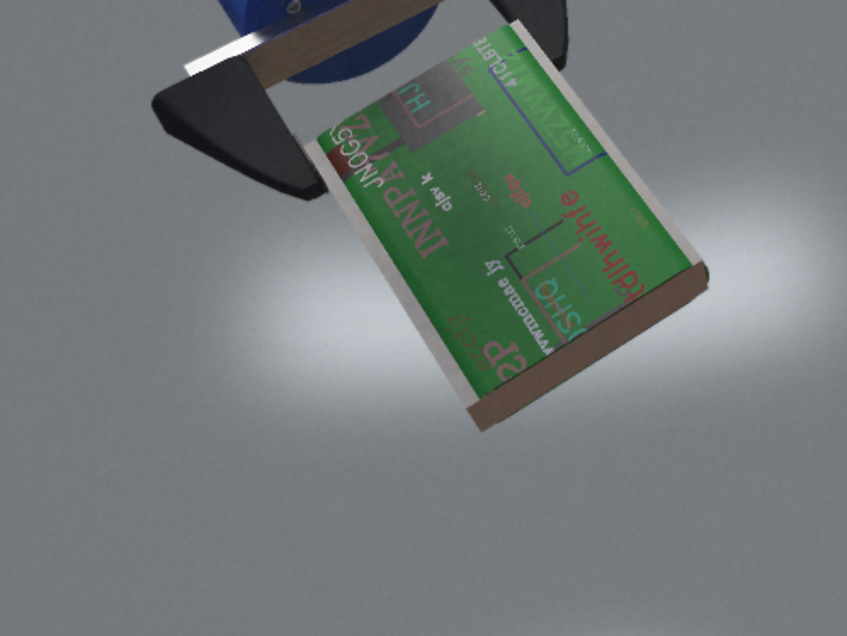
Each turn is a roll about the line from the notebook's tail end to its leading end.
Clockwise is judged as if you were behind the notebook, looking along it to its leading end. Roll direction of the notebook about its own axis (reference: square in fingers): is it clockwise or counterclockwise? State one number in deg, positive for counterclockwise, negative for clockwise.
-6
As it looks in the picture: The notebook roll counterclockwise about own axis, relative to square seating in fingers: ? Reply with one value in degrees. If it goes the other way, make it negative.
6
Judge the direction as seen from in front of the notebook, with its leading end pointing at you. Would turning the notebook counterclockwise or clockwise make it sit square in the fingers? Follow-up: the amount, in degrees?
Clockwise, 6°
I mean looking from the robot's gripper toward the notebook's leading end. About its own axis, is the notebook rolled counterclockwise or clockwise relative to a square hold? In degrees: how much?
Clockwise, 6°
